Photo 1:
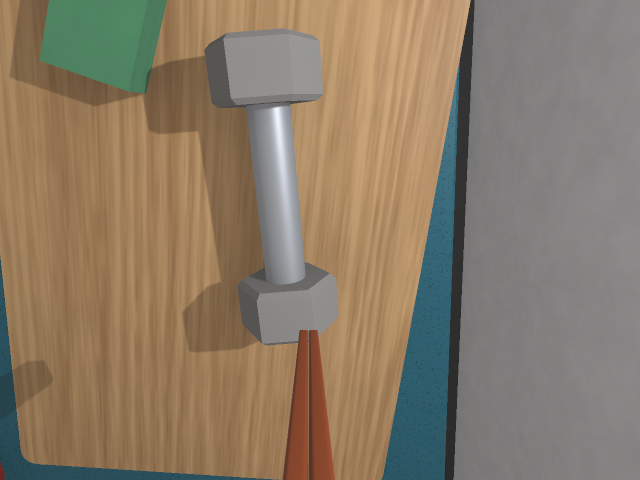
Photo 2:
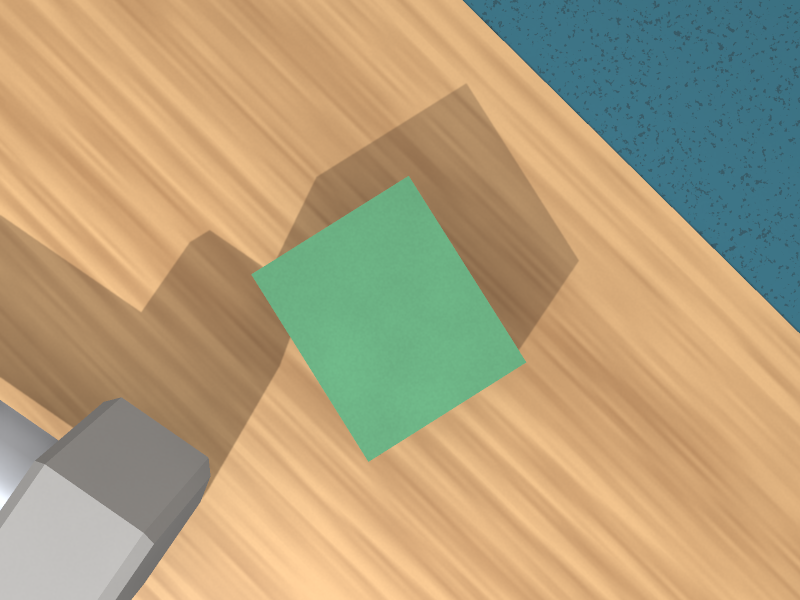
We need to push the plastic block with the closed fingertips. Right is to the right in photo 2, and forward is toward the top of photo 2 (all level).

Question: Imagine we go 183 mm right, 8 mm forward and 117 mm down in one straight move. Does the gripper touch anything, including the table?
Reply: Yes.
